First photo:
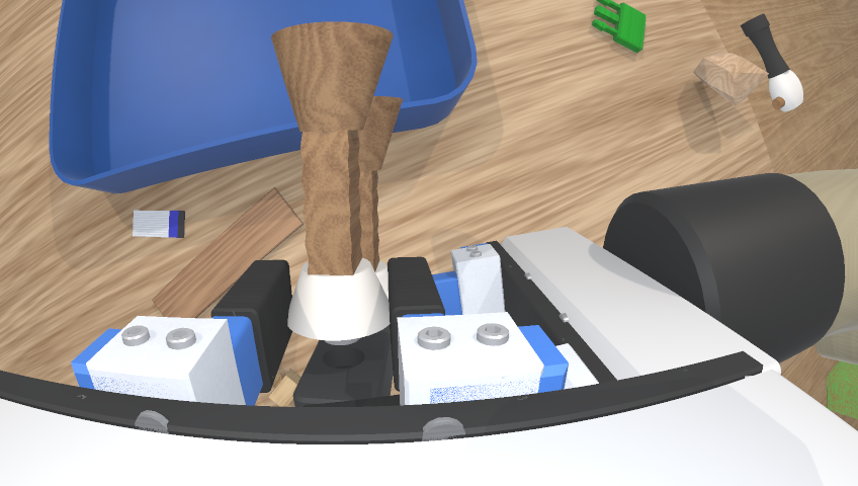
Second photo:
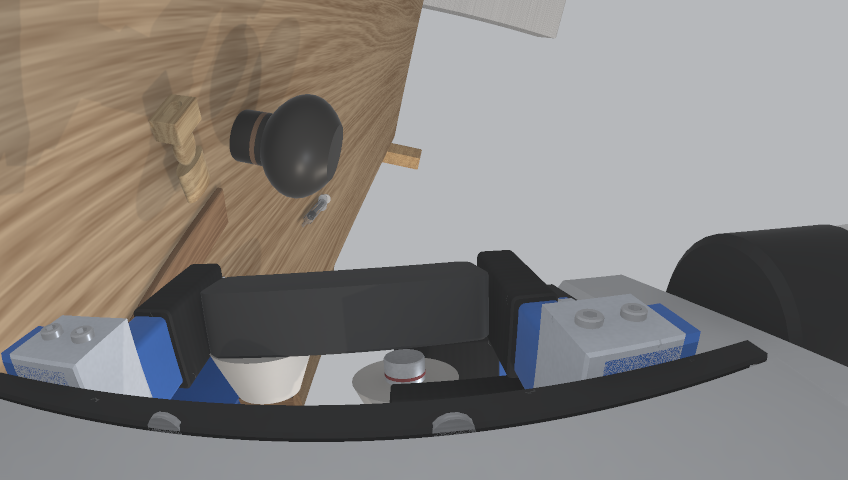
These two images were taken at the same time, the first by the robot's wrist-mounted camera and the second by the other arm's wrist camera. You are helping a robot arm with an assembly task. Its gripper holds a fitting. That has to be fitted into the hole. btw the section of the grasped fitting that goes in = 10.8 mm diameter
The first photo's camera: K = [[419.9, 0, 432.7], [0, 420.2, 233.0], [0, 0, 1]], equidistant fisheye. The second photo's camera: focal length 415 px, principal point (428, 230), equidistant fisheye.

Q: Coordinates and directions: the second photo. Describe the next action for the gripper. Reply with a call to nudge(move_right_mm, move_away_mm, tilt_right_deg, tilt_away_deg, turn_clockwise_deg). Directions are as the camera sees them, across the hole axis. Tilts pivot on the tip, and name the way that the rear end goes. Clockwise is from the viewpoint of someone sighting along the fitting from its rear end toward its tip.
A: nudge(0.2, 0.0, 0, 0, 0)
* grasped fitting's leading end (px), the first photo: (341, 336)
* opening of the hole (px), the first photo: (343, 357)
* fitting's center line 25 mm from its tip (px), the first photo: (335, 244)
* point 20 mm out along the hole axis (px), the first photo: (338, 289)
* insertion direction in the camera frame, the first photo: [-0.01, 0.97, 0.24]
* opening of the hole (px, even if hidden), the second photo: (403, 333)
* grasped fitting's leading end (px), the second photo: (403, 356)
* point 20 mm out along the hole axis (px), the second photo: (408, 401)
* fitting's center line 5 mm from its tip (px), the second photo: (405, 373)
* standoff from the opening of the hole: 6.4 mm
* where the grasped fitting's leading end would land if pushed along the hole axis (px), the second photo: (402, 333)
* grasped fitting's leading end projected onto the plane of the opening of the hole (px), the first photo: (343, 356)

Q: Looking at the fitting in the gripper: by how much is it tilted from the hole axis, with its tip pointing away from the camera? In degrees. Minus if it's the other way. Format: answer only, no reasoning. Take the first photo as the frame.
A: 0
